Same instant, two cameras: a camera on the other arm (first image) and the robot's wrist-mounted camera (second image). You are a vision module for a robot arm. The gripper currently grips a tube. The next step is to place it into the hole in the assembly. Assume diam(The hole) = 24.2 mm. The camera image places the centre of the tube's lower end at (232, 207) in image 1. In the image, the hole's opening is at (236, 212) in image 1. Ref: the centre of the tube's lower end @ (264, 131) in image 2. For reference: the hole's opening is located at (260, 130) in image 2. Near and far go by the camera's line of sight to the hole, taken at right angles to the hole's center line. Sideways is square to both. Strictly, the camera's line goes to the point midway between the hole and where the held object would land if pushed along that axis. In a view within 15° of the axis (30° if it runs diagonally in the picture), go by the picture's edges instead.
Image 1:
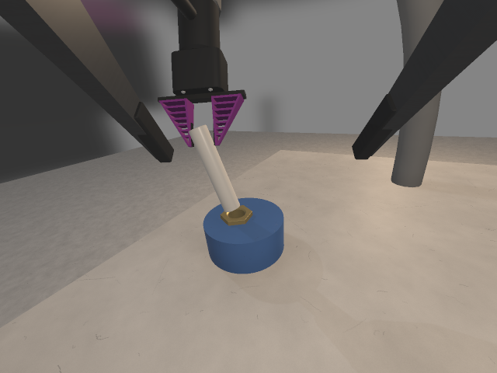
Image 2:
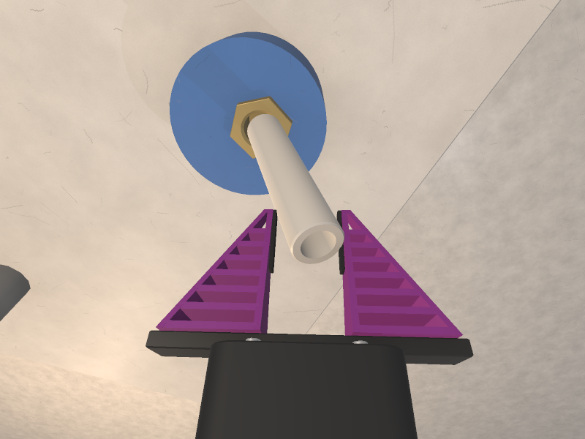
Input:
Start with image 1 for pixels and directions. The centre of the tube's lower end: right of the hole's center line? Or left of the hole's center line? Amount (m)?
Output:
left, 0.005 m
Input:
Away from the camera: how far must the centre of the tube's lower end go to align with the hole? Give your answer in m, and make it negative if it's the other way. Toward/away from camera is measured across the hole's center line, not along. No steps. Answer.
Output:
0.002
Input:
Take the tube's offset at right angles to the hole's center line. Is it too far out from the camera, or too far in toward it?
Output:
Too far in toward the camera, 2 mm.
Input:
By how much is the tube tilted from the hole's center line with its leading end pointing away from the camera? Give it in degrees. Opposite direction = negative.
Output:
-10
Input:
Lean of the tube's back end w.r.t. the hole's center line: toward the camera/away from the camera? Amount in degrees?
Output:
away, 10°
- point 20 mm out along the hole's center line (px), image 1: (234, 200)
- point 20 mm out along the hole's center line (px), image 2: (256, 140)
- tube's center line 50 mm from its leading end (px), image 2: (281, 167)
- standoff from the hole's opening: 0.010 m
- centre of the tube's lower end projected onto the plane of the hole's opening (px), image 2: (266, 126)
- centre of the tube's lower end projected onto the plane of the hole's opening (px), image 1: (233, 213)
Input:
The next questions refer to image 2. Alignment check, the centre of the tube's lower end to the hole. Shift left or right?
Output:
left
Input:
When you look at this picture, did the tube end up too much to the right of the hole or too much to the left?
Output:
right
